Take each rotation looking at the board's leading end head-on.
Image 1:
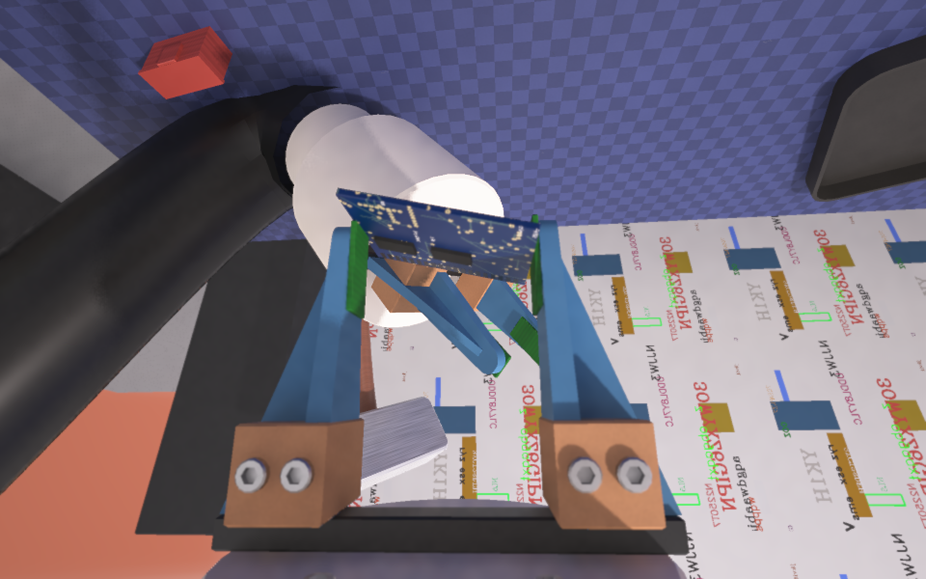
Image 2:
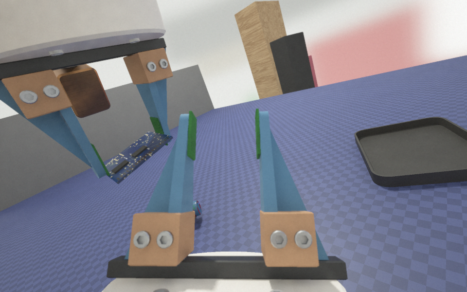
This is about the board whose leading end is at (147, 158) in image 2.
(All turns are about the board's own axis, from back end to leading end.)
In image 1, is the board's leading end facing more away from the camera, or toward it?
away

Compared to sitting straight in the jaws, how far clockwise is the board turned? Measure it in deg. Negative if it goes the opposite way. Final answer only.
-13

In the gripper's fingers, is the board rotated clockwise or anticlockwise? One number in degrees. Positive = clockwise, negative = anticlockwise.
-13
